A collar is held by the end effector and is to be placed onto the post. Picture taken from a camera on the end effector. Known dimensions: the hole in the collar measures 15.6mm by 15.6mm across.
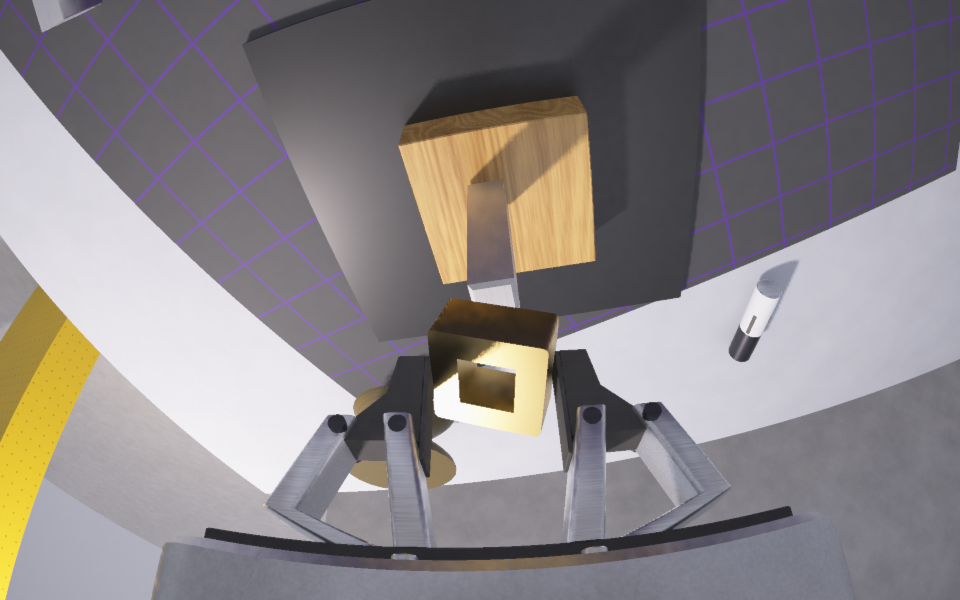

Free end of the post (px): x=494, y=301
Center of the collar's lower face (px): x=502, y=350
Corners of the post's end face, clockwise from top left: x=472, y=290, x=510, y=284, x=516, y=311, x=479, y=316
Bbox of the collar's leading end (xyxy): [449, 296, 559, 399]
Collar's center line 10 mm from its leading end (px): x=492, y=371

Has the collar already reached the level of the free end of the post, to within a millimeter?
No
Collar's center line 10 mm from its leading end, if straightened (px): x=504, y=378
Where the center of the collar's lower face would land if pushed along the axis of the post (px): x=498, y=298

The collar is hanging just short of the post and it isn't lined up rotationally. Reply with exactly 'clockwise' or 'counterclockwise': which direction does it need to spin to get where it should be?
counterclockwise

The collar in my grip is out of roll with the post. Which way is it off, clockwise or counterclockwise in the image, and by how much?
Clockwise, by 8.3°.

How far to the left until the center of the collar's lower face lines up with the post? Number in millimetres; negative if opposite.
1

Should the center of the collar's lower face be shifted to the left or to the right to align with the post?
Left

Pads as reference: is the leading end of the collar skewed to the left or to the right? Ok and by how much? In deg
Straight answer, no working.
Right, 17.1°

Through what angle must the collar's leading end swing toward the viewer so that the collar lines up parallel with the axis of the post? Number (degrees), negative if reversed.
13.9

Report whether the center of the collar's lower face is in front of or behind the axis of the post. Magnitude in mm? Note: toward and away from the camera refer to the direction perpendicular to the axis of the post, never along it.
In front, 1 mm

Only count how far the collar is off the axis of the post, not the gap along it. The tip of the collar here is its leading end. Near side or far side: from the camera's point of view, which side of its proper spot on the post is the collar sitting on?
Near side

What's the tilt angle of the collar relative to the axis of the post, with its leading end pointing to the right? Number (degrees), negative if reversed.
17.1

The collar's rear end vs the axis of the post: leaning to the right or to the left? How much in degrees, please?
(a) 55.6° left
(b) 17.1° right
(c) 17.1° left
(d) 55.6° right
c

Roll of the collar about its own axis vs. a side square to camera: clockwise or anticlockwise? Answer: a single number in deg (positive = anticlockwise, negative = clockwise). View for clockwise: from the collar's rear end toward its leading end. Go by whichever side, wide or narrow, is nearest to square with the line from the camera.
17.4
